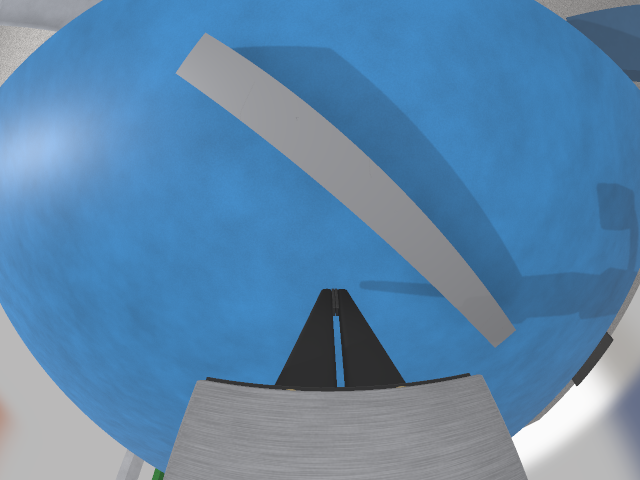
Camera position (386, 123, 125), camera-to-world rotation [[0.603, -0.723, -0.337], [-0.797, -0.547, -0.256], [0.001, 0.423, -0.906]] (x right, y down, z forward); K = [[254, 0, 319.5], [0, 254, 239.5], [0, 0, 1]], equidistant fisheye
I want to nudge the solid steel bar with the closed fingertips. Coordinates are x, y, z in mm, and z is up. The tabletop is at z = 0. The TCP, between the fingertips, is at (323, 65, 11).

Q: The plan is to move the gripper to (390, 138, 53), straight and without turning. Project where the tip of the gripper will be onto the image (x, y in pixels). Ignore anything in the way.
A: (283, 89)

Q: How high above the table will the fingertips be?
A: 53 mm

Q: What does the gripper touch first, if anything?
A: Nothing
